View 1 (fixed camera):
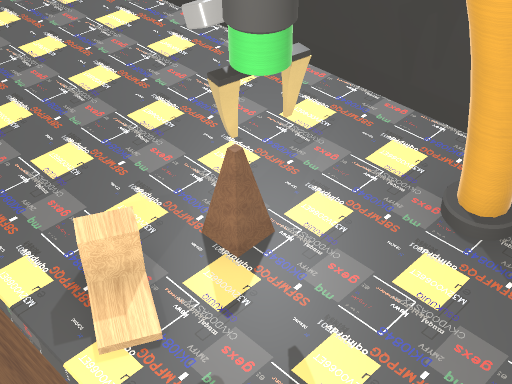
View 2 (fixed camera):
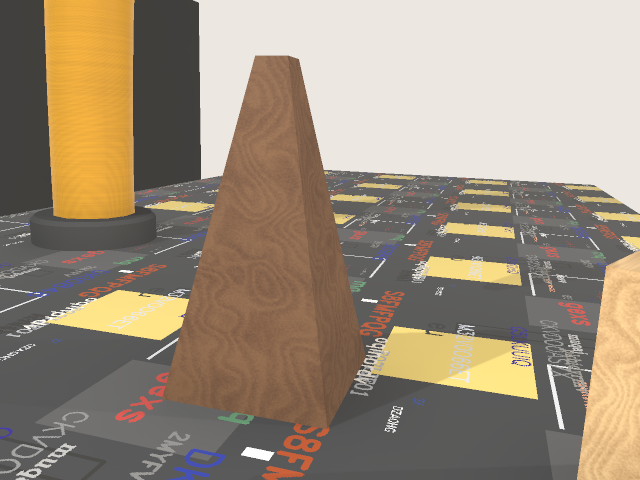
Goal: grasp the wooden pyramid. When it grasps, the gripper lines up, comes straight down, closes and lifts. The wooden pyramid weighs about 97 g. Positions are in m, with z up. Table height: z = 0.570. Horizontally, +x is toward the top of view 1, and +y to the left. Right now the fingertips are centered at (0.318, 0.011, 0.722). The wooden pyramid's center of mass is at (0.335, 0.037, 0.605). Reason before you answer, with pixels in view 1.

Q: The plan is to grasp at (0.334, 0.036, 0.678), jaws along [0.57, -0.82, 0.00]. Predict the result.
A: Open fingertips: (212, 163) and (258, 144)
Their height above the table: 0.108 m
Way in: clear.
The fingers overlap it by 0.007 m from their tips.
Width at the pads: 0.014 m
Once gripped, the pads press on it about 15° from head-on.
Weight: about 97 g
Center of mass: (237, 208), 0.002 m horizontally from the middle of where it's gripped
The pads can hold that.
Answer: It's held firmly, and lifts cleanly.
